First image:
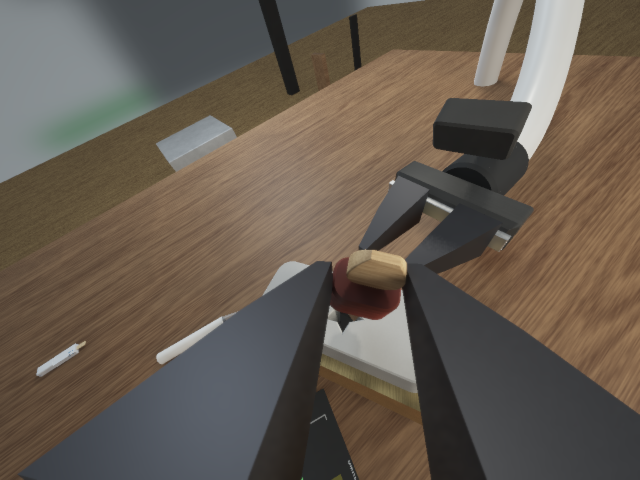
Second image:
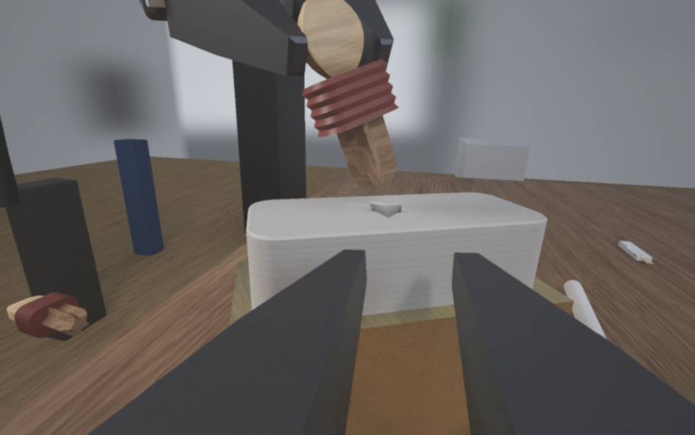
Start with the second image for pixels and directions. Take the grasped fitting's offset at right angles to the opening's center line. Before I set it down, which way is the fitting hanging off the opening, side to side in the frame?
Left
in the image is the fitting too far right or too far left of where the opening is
too far left
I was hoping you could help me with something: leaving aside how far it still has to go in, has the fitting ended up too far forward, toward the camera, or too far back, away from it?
forward
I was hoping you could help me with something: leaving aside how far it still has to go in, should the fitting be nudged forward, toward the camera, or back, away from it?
back
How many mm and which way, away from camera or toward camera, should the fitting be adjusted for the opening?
2.8 mm away from the camera.
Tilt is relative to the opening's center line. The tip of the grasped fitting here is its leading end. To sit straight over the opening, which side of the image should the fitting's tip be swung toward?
Left
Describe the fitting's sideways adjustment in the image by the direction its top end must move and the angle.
Right, 20°
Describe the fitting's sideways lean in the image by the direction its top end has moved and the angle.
Left, 20°
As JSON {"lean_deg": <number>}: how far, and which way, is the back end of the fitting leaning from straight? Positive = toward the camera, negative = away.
{"lean_deg": 6}
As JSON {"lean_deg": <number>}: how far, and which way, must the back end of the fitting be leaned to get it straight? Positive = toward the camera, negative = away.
{"lean_deg": -6}
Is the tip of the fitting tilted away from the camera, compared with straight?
Yes
